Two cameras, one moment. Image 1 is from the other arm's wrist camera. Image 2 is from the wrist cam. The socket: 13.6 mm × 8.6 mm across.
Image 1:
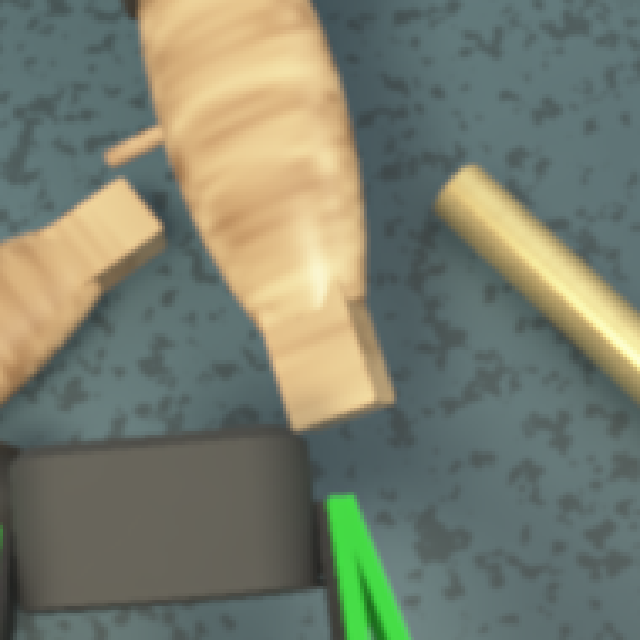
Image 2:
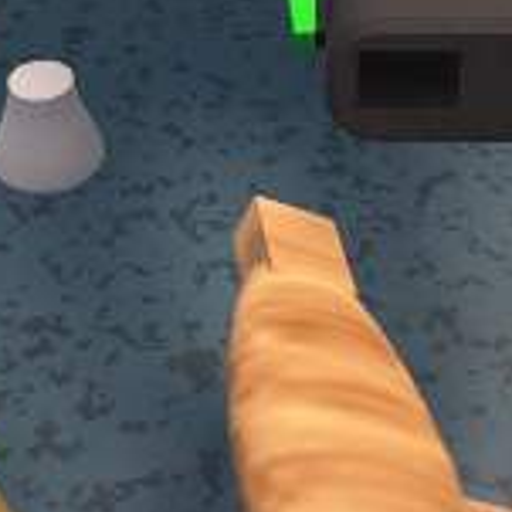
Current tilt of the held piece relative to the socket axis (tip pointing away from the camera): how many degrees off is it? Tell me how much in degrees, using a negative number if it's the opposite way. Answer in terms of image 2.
-1

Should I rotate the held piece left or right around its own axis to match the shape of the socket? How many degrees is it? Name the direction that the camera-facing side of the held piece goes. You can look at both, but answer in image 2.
27° left

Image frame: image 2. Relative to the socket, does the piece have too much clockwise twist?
Yes.

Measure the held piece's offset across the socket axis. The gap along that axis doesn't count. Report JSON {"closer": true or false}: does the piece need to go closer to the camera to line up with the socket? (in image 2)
{"closer": true}

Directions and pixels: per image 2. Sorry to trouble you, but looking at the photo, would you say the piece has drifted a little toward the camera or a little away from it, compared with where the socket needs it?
away

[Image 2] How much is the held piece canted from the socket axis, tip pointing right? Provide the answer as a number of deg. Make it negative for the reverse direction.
-11

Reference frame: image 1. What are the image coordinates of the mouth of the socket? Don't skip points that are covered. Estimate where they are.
[209, 439]

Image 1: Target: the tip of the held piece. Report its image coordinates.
[345, 416]

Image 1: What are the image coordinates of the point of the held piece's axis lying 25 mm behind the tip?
[289, 237]

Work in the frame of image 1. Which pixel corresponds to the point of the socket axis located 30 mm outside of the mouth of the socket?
[187, 188]

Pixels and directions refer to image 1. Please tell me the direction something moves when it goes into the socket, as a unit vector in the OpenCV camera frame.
[0.09, 0.95, -0.29]

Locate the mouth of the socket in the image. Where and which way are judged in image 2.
[408, 81]

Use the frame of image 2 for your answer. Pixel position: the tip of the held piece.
[282, 226]

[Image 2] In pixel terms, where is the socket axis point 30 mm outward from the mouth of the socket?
[423, 212]

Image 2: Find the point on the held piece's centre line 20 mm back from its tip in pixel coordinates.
[308, 321]

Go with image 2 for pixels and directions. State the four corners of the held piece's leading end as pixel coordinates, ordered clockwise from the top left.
[256, 195], [330, 219], [308, 256], [234, 233]

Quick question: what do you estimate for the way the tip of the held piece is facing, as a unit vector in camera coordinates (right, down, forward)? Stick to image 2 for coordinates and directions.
[-0.18, -0.44, 0.88]

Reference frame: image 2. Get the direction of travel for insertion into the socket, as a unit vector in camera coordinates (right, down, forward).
[0.00, -0.44, 0.90]

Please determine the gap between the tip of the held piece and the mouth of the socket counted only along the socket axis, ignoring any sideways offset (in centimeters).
0.4

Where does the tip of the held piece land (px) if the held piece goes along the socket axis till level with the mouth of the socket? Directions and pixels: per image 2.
[283, 208]

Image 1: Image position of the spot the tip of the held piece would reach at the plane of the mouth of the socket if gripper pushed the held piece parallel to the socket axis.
[348, 450]

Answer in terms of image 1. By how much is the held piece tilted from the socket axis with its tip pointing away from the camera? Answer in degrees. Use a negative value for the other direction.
0
